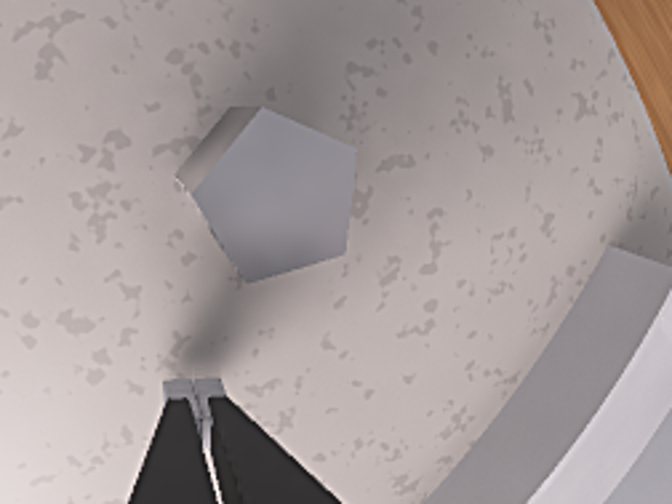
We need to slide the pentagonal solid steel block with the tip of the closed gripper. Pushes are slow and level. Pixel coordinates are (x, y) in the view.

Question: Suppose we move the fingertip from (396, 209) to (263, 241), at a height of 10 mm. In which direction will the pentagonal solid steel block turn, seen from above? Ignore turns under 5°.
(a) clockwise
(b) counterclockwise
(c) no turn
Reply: a
